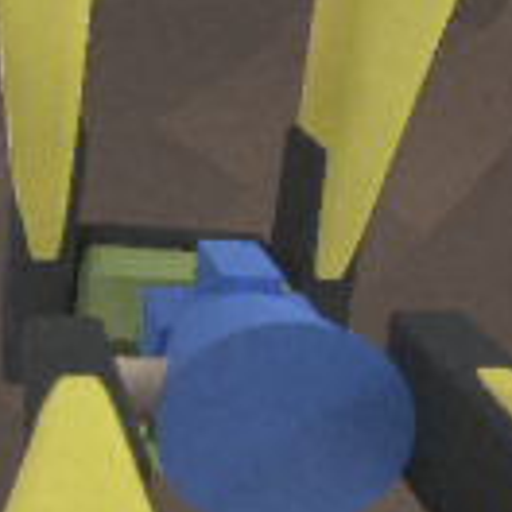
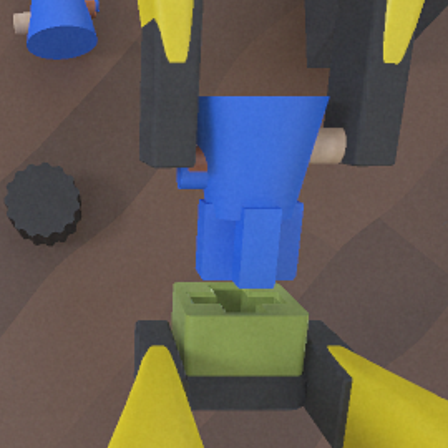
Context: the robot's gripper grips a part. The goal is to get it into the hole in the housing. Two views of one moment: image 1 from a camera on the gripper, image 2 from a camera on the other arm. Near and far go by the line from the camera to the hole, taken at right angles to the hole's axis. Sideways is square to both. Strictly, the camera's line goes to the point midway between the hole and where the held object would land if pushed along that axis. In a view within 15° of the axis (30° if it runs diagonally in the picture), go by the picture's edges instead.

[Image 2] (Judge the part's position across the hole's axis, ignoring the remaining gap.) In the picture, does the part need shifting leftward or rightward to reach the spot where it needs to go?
It needs shifting leftward.

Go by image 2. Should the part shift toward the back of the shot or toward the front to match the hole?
Toward the back

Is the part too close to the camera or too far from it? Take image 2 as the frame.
Too close
